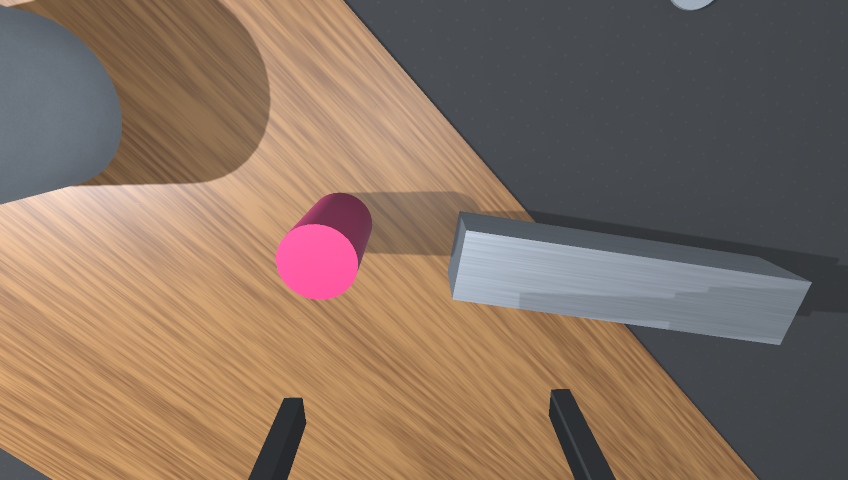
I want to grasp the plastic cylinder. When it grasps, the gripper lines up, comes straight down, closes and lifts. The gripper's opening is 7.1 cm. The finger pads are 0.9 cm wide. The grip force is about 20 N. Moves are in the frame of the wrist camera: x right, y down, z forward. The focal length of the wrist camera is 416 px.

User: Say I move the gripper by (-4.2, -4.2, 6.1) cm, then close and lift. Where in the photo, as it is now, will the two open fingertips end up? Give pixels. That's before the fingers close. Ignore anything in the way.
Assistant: (248, 256) and (411, 251)

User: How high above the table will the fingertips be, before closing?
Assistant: 3.4 cm

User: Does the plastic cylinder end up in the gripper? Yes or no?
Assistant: Yes
